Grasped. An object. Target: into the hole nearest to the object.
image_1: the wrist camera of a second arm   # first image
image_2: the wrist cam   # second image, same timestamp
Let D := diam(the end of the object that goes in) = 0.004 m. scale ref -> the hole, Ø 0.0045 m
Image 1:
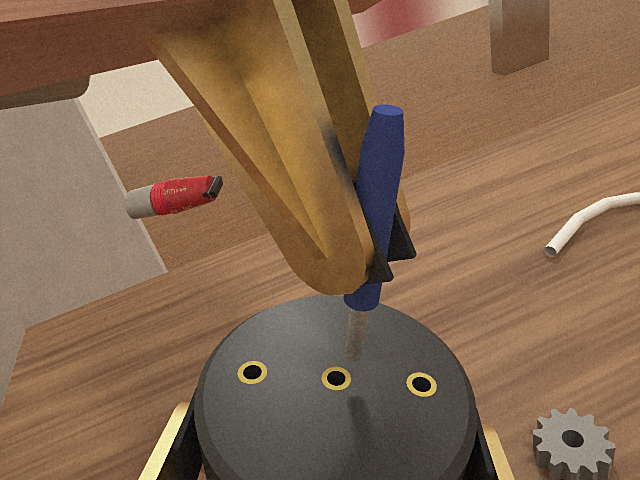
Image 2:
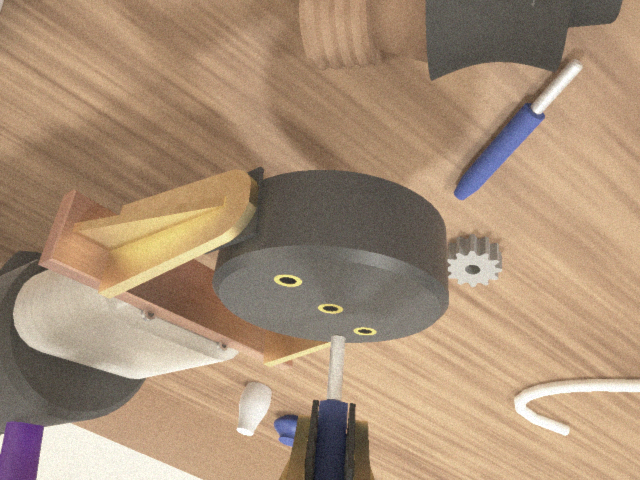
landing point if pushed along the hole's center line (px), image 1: (351, 376)

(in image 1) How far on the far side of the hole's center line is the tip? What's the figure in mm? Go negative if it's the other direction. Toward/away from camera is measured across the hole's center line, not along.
1
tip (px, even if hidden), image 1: (353, 356)
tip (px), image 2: (338, 335)

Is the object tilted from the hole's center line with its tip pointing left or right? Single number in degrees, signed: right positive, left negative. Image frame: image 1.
-2

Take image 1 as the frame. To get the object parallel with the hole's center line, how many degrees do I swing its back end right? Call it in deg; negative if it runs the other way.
-2
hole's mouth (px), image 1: (336, 378)
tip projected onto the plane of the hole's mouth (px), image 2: (340, 312)

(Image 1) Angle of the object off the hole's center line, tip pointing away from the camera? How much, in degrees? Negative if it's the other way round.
1
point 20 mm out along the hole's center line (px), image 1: (339, 316)
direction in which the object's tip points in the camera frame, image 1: [-0.06, 0.82, 0.58]
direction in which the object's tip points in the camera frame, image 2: [0.08, -0.89, 0.45]
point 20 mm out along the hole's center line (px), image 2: (324, 380)

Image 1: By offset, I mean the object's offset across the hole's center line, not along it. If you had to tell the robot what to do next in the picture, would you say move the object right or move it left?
I'd say move it left.

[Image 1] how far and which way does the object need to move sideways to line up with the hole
4 mm left
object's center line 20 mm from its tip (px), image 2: (333, 410)
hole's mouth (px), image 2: (330, 308)

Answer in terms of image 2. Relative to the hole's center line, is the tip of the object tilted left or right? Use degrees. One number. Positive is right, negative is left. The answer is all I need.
0

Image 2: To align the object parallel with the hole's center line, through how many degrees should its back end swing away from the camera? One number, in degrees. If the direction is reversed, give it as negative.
-2

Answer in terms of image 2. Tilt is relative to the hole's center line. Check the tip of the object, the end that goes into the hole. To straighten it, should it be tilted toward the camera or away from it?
Away from it
